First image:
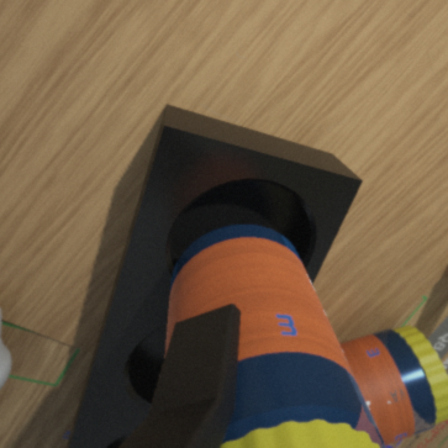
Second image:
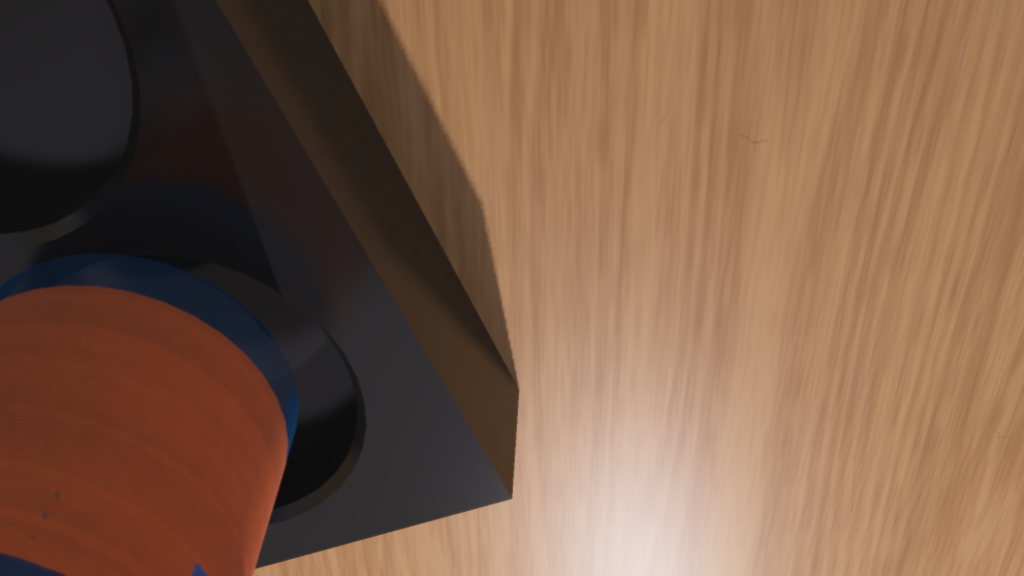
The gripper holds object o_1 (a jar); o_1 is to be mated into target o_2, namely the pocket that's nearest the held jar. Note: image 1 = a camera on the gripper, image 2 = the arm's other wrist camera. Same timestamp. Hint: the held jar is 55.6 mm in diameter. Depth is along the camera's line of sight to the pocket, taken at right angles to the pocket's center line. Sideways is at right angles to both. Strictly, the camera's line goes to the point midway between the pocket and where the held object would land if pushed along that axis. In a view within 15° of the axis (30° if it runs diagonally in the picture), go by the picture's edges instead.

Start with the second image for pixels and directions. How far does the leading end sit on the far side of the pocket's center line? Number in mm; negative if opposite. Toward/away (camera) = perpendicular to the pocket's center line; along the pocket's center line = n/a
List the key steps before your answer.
The second image: leading end at [141, 384], pocket at [187, 404]
The first image: leading end at [237, 278], pocket at [244, 247]
Let g be the gap along the axis, d the offset away from the second image's camera, and s the offset to the right in the second image
s ≈ -8.8 mm
In the second image it looks -0.1 mm out along the axis: 0.71 g + 0.7 d + 0.02 s = -0.1
In the first image it looks -6.4 mm across the axis (right is positive): 1.0 d - 0.03 s = -6.4
Solving: g = 6.7 mm, d = -6.7 mm
Answer: -6.7
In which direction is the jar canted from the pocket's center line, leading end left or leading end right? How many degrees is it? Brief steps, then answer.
Leading end at [141, 384]
30 mm back along its center line: [73, 510]
If it were straight, that would be at [66, 512]
The difference has a component of 6.2 px right
At about 7.05 px/mm, that's 6.2 / 7.05 = 0.9 mm
Its rear end leans asin(0.9 / 30) = 2° that way, so its leading end points left
Answer: Left, 2 degrees
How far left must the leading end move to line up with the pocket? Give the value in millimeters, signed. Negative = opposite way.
-8.8
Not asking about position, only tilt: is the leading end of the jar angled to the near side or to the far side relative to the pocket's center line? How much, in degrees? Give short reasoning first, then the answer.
If it were straight, the jar would be seen about 45° from end-on
It's seen about 43° from end-on
Its rear end leans 45 - 43 = 2° to the near side, so its leading end points to the far side
Answer: Far side, 2 degrees
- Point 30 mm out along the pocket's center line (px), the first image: [259, 297]
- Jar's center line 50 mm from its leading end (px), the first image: [258, 390]
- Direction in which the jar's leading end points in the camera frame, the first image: [-0.18, -0.34, 0.92]
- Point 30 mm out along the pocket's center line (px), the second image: [125, 526]
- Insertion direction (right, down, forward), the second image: [0.05, -0.55, 0.83]
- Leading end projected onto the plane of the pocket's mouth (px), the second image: [154, 360]
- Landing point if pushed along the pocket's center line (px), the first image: [235, 267]
